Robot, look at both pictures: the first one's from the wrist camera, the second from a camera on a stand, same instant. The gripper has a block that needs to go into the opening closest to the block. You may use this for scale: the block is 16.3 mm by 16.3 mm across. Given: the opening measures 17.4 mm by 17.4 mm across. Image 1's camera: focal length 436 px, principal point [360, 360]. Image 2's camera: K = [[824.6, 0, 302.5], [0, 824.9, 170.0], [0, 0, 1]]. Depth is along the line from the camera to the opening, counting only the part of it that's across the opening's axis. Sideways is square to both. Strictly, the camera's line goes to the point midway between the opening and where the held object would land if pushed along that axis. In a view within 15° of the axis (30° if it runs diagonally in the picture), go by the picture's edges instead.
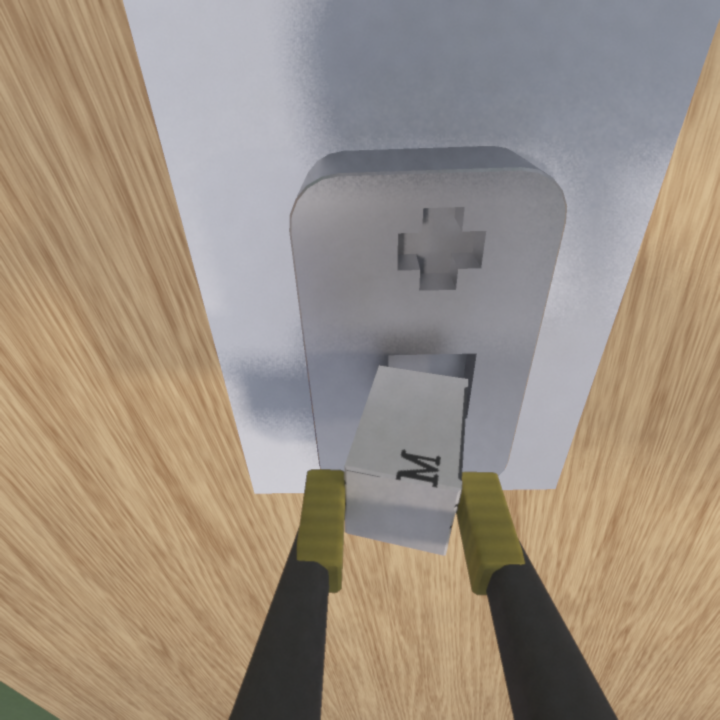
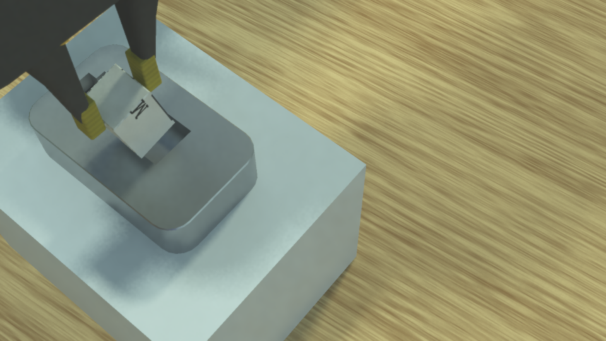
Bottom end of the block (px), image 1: [418, 404]
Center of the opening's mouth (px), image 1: [429, 388]

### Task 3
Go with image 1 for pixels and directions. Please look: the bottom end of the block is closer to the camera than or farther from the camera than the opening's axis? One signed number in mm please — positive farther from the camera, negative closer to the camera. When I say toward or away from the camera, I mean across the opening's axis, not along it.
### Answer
-2

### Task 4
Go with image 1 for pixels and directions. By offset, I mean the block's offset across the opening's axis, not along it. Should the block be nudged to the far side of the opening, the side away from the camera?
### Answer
Yes
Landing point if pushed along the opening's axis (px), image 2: [145, 137]
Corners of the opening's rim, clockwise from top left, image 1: [388, 355], [476, 353], [467, 418], [388, 420]
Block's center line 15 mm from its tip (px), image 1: [407, 462]
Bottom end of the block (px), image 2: [142, 126]
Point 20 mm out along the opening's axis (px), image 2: [145, 101]
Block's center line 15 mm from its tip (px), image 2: [126, 109]

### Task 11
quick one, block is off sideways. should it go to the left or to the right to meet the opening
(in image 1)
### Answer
to the right
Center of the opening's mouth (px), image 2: [155, 134]
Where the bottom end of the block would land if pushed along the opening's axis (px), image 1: [415, 382]

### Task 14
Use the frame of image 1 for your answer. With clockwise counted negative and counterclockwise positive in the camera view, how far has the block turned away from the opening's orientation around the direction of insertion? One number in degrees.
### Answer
-2.8°

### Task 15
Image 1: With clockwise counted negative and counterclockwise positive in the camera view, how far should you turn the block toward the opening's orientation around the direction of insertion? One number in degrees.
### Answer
+2.8°
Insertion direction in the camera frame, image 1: [0.01, -0.58, 0.82]
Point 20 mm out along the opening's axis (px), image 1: [444, 461]
